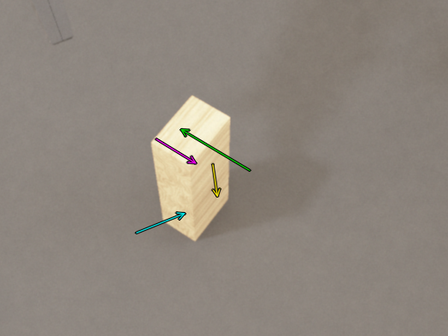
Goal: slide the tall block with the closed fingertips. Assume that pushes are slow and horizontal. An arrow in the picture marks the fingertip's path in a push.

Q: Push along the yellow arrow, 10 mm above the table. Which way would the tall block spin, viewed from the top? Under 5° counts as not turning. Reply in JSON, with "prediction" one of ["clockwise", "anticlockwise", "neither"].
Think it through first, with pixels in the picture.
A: The push goes from (212, 164) to (217, 196).
In the picture, it goes mostly down.
The center of mass is at (193, 173). Projected to the push's height, it's at (195, 204).
The push's line passes right of the center of mass.
Pushing down, right of the center of mass, turns it clockwise.
Answer: {"prediction": "clockwise"}
